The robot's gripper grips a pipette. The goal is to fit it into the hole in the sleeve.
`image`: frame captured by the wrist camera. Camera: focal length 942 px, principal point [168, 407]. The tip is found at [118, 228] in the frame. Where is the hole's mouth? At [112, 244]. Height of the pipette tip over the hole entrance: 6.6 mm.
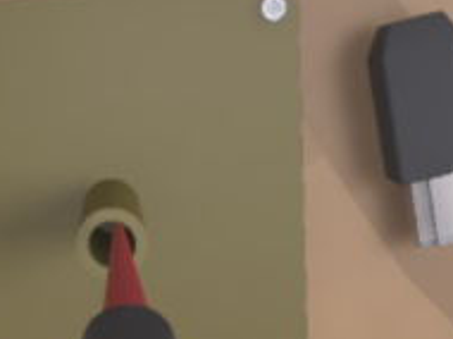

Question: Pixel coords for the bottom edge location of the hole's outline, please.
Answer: [112, 268]

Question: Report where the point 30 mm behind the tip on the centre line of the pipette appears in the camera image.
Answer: [126, 315]

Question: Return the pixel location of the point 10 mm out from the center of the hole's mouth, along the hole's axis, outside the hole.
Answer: [112, 255]

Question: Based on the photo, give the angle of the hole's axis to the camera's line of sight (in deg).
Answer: 10 degrees

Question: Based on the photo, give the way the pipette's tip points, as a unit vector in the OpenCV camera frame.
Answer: [-0.08, -0.56, 0.82]

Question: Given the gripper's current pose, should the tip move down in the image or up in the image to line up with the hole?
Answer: down

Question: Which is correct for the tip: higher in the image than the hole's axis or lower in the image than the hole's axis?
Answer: higher

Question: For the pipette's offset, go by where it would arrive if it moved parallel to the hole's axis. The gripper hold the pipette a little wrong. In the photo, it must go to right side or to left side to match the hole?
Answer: Left side

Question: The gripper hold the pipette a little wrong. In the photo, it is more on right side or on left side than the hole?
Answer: Right side

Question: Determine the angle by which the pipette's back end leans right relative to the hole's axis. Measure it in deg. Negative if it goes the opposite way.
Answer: 1

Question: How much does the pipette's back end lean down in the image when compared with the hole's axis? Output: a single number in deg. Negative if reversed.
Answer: 14

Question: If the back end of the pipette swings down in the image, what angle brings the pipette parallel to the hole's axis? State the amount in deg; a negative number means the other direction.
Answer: -14
